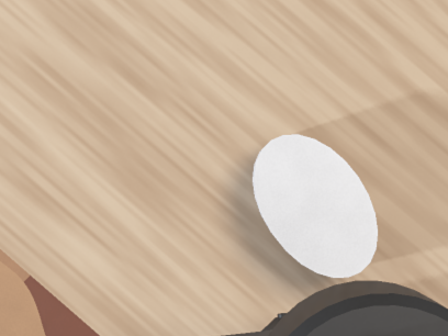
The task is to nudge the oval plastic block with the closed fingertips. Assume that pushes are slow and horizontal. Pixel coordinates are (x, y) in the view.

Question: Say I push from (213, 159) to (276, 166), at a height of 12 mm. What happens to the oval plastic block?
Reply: It slides, and turns clockwise by about 15° (seen from above).
